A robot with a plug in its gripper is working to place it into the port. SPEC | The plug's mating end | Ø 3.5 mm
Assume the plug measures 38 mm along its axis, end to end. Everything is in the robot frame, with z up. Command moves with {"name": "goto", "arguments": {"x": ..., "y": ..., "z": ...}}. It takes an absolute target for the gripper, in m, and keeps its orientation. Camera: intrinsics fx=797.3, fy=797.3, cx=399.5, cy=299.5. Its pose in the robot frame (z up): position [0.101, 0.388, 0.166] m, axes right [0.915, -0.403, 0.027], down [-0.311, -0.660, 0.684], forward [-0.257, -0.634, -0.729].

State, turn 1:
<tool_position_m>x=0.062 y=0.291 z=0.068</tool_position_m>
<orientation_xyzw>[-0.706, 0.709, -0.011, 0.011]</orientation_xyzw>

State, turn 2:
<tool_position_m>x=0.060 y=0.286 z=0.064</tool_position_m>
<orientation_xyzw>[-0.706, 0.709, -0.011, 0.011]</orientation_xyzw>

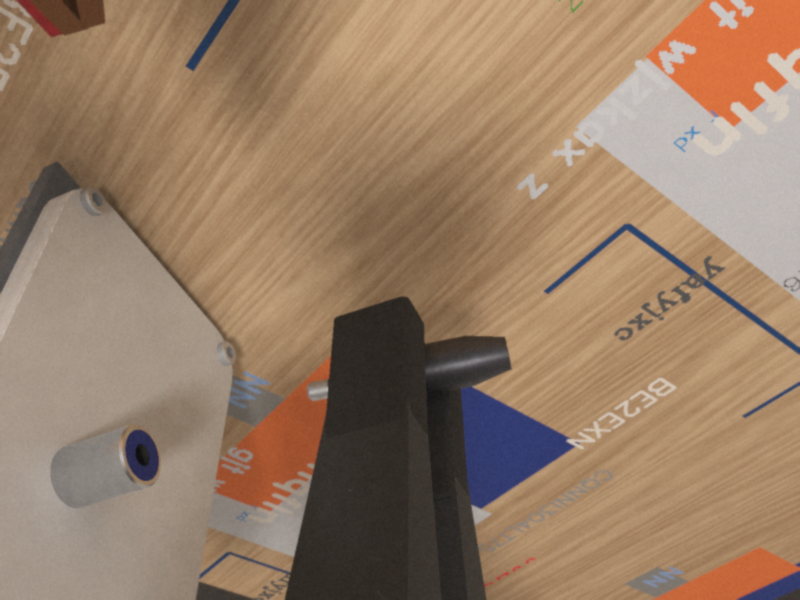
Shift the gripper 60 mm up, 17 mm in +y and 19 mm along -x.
{"name": "goto", "arguments": {"x": 0.041, "y": 0.303, "z": 0.124}}
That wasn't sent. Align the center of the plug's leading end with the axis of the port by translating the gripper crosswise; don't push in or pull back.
{"name": "goto", "arguments": {"x": 0.060, "y": 0.296, "z": 0.076}}
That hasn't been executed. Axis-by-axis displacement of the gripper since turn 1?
x=-0.002 y=-0.005 z=-0.004
